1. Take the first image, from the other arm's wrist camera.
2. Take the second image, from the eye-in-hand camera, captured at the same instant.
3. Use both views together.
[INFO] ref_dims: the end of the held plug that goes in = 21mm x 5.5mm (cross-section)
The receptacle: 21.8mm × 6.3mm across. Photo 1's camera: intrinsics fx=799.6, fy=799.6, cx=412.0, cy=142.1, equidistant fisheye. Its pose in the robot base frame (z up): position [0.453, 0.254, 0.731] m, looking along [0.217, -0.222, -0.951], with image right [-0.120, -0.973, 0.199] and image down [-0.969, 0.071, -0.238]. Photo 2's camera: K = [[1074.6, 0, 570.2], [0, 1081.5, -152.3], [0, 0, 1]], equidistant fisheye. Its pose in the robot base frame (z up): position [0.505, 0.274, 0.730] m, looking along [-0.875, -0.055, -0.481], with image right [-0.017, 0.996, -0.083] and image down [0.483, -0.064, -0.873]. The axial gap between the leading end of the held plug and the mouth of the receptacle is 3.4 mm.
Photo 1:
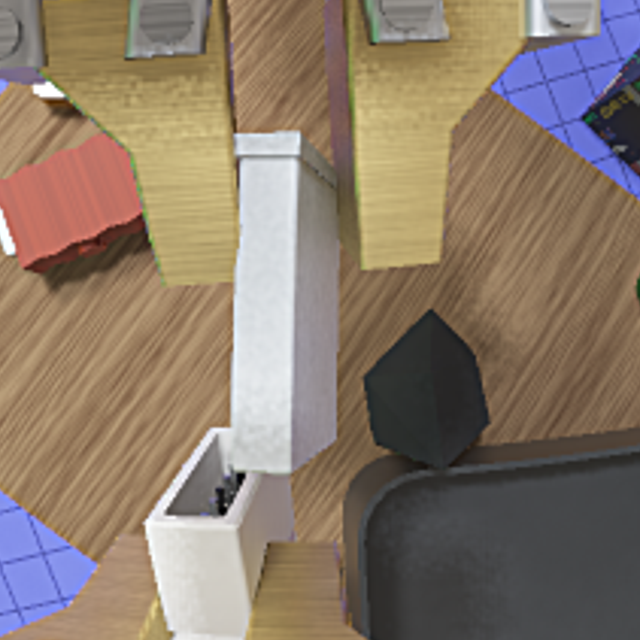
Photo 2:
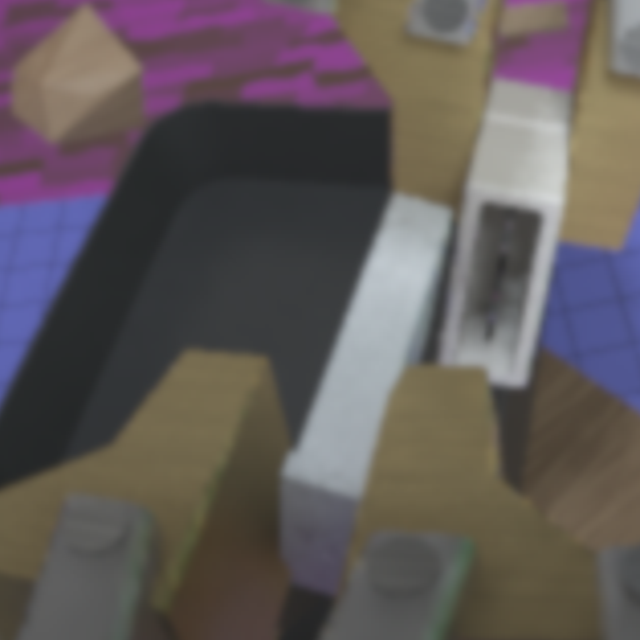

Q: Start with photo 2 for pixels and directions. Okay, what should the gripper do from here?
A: Tilt the held plug's back end 3° right and 15° toward the camera, pivoting on its leading end. Twist it 4° counterclockwise, as seen from its back end. Shift the held plug 9 mm right and 3 mm away from the camera. Then push it straight in.

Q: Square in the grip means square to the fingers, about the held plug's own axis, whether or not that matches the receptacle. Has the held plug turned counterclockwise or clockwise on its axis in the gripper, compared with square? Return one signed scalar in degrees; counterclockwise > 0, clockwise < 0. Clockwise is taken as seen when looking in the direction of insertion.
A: -16

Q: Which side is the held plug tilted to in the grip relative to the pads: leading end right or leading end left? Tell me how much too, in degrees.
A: Right, 7°
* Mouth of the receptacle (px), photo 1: [221, 469]
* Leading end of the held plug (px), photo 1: [289, 455]
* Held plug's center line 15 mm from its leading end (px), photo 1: [292, 305]
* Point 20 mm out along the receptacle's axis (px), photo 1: [197, 287]
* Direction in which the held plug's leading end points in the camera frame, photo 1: [-0.01, 0.97, -0.22]
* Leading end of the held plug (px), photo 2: [410, 269]
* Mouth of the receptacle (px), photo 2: [496, 294]
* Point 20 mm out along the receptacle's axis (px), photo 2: [474, 433]
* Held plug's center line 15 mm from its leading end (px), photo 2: [367, 397]
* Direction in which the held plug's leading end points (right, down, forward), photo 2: [0.15, -0.47, 0.87]
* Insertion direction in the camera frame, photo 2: [0.04, -0.24, 0.97]
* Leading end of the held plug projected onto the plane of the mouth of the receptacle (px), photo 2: [416, 249]
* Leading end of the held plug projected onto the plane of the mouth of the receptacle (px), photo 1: [293, 485]
